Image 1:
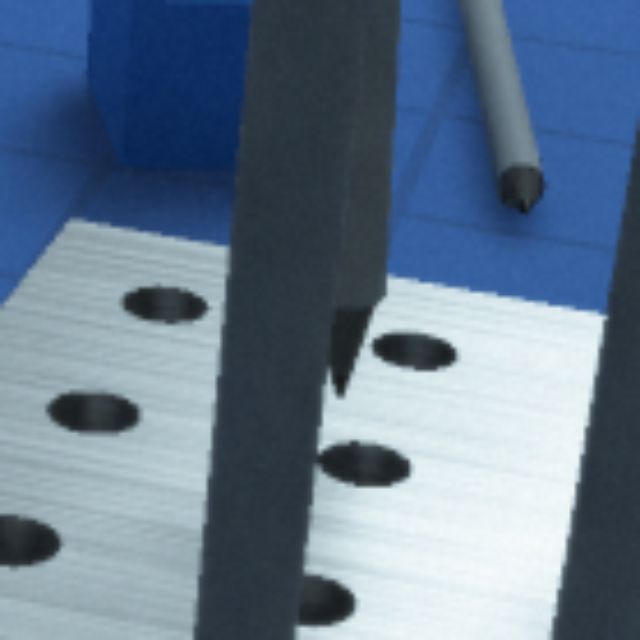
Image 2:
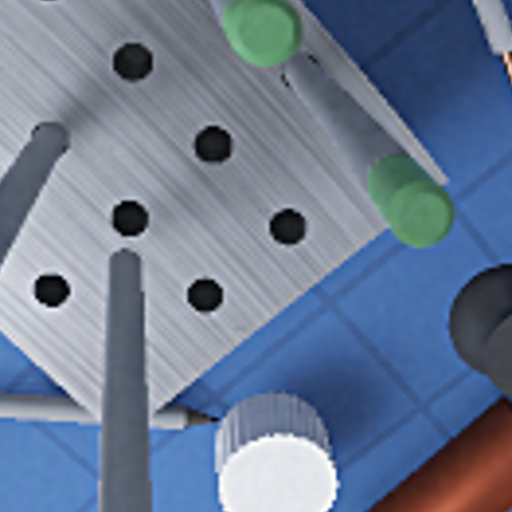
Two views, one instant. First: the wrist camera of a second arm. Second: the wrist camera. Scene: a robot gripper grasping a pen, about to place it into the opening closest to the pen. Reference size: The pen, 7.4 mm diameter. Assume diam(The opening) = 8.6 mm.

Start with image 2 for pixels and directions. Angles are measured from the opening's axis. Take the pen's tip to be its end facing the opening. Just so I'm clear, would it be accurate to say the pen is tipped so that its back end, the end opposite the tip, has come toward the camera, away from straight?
No
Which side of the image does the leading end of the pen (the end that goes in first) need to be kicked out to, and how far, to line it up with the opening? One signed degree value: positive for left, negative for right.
-3°
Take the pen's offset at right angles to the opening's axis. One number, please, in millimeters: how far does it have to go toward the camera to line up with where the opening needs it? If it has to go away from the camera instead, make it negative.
+5.9 mm
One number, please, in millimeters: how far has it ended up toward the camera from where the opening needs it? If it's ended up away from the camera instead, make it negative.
-5.9 mm
